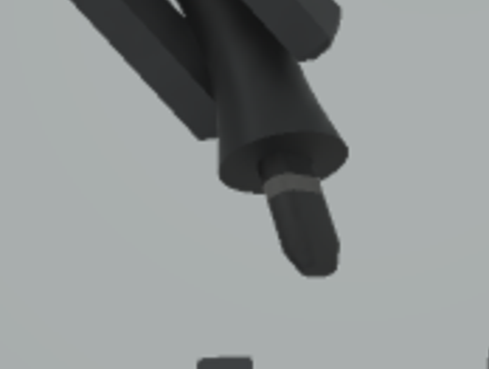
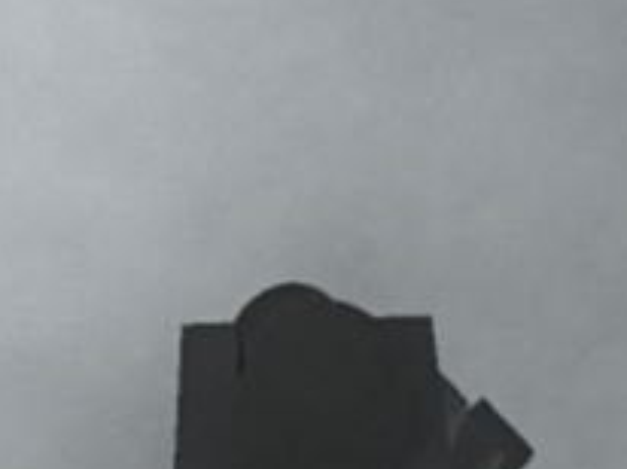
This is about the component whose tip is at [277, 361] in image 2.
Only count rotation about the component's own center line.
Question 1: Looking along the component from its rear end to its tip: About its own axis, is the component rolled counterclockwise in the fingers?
No
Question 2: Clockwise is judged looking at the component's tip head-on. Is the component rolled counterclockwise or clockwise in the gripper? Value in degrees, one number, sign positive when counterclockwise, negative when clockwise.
10
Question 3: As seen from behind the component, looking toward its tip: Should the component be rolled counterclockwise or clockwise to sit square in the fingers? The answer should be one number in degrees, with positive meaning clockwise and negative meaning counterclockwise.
-10
